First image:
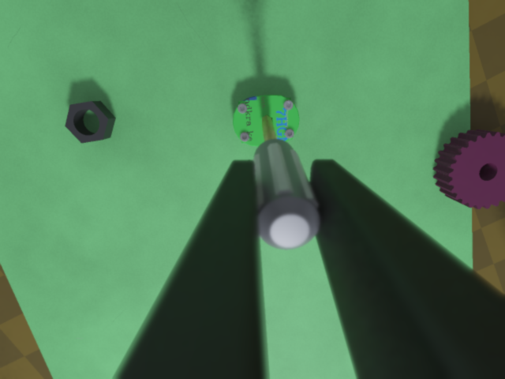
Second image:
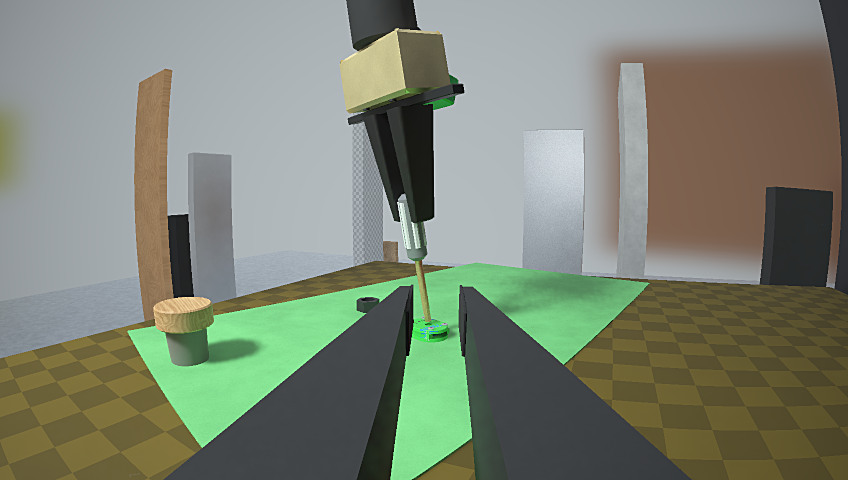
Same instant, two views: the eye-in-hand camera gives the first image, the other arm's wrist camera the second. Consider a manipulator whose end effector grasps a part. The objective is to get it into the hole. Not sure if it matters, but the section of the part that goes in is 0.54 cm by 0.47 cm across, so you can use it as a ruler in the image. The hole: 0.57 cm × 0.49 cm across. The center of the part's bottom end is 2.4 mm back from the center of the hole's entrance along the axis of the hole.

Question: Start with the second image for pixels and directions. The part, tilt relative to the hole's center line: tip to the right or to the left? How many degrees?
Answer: 8.6 degrees right
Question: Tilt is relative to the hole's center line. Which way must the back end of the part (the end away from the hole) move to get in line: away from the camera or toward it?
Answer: Away from the camera
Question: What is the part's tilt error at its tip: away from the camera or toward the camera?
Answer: The tip is off by 6.9° away from the camera.
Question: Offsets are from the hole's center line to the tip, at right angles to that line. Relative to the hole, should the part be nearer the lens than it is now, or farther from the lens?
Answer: Nearer
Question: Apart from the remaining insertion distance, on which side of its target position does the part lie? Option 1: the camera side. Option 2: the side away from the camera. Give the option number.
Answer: 2
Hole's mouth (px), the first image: [267, 120]
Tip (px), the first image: [266, 120]
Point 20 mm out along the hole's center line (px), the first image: [270, 123]
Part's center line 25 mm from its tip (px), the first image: [269, 135]
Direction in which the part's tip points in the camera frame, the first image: [-0.02, -0.45, 0.89]
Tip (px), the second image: [428, 320]
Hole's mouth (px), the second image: [428, 324]
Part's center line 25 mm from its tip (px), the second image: [423, 290]
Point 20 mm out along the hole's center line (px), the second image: [428, 299]
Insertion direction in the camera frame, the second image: [0.00, 0.99, 0.11]
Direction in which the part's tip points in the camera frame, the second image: [0.15, 0.96, 0.22]
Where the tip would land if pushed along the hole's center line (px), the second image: [428, 323]
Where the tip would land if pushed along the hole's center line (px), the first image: [266, 119]
